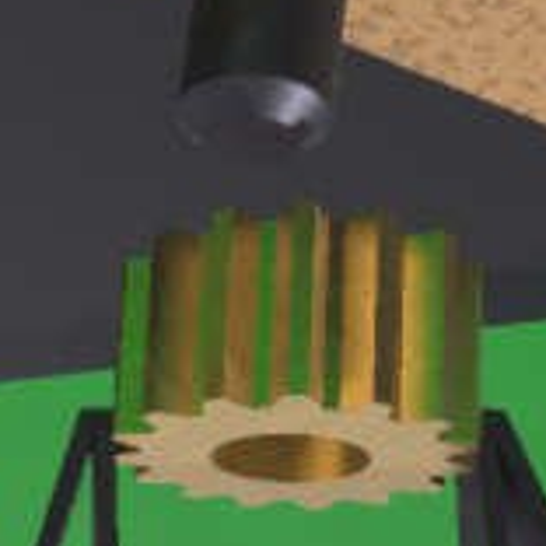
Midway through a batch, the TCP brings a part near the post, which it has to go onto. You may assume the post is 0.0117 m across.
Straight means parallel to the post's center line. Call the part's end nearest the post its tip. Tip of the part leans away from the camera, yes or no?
Yes
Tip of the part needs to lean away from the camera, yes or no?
No
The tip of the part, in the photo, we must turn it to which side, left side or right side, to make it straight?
right
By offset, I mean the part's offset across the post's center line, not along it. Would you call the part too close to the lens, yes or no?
No
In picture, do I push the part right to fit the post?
No
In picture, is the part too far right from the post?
Yes
